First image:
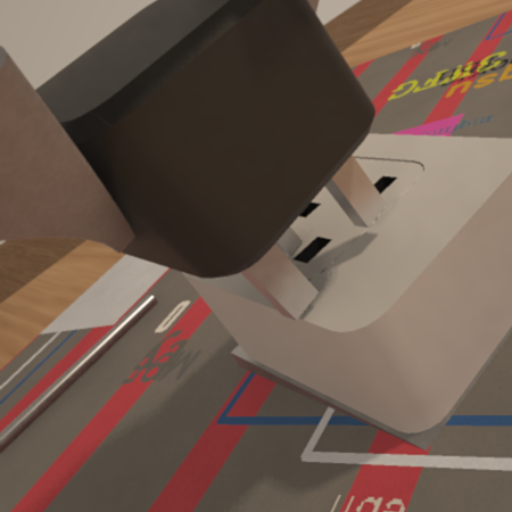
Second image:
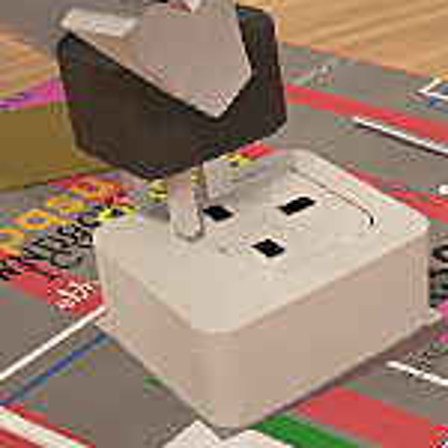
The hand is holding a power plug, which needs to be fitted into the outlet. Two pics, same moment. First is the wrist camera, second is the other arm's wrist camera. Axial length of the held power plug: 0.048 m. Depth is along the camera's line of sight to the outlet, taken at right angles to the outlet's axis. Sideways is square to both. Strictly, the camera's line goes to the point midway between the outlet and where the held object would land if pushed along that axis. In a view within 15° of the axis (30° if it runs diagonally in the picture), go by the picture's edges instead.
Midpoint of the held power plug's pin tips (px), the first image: (308, 252)
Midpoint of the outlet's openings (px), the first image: (321, 211)
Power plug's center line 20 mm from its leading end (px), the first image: (245, 179)
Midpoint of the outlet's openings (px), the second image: (273, 216)
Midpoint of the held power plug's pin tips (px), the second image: (193, 205)
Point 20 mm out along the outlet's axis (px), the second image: (267, 146)
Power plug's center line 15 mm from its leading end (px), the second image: (183, 150)
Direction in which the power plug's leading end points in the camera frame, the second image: [0.13, 0.94, 0.33]
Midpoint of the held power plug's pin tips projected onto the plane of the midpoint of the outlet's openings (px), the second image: (195, 214)
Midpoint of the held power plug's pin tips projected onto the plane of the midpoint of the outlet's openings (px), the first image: (315, 263)

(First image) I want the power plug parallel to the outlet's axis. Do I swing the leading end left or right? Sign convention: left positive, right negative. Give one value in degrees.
7

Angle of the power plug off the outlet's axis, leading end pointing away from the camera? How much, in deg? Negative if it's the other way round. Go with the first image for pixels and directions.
3

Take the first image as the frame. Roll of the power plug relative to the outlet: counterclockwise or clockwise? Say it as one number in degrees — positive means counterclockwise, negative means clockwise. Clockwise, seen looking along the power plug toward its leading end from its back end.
1

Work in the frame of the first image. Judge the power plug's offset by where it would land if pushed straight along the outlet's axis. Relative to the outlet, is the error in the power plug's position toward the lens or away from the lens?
Toward the lens

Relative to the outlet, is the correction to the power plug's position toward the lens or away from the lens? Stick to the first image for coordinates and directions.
Away from the lens

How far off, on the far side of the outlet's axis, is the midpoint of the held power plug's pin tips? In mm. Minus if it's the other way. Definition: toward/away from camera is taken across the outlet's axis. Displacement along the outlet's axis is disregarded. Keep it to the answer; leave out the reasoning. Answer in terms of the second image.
4.4

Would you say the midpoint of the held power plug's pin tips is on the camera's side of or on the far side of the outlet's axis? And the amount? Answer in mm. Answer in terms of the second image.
4.4 mm to the far side
